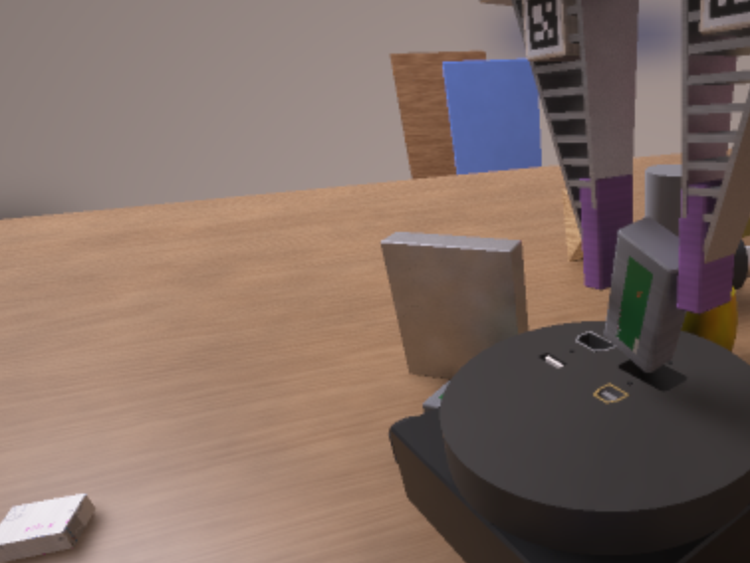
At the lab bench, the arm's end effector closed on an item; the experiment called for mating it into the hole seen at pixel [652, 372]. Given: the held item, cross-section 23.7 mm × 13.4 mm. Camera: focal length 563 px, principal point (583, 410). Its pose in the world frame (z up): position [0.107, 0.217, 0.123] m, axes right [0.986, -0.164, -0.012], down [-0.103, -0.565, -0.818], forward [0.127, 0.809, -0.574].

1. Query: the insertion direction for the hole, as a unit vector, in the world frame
[0.00, 0.00, -1.00]
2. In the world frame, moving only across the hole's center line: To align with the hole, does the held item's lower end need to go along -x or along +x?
+x
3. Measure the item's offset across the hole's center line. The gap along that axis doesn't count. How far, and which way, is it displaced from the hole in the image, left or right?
6 mm left
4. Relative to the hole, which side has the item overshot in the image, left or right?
Left
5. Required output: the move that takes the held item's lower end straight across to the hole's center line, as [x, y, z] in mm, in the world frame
[7.1, 3.9, 0.0]
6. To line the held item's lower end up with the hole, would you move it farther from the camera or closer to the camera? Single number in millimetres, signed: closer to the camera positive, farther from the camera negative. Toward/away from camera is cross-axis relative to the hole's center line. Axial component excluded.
-6
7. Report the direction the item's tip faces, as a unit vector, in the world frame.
[-0.03, 0.32, -0.95]
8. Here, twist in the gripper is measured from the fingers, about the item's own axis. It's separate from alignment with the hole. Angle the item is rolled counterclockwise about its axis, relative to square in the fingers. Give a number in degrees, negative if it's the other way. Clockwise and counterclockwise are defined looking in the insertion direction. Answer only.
-6
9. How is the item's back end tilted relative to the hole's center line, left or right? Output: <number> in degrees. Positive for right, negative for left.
7
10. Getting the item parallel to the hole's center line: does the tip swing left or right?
right
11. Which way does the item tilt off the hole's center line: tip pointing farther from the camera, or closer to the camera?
farther
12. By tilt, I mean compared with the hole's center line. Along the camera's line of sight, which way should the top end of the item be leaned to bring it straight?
Away from the camera
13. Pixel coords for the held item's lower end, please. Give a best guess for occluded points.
(637, 346)
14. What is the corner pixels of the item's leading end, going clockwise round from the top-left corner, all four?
(604, 335), (628, 321), (672, 357), (647, 373)
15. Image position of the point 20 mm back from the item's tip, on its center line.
(647, 304)
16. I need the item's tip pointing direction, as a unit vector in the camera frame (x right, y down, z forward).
[-0.07, 0.59, 0.80]
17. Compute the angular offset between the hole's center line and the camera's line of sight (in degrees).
59
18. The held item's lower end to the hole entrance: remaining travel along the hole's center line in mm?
14 mm
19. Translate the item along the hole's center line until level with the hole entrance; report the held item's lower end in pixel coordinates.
(636, 379)
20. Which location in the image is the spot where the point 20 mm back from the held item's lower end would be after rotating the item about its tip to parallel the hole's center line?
(640, 293)
